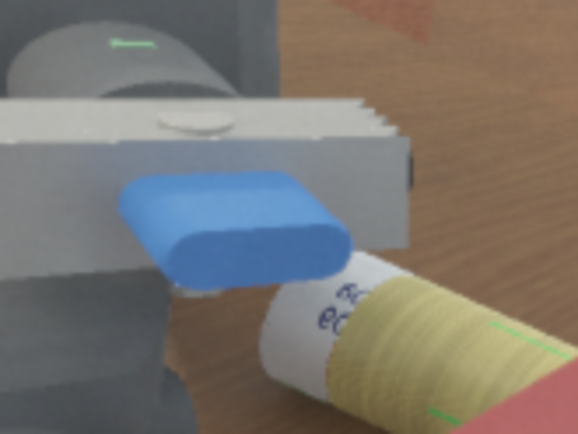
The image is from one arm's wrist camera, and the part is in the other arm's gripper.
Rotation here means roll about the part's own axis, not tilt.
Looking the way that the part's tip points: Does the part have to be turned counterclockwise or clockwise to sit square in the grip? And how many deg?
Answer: counterclockwise, 7°

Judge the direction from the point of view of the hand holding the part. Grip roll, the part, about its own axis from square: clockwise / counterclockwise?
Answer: clockwise

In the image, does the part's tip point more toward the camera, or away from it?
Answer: toward
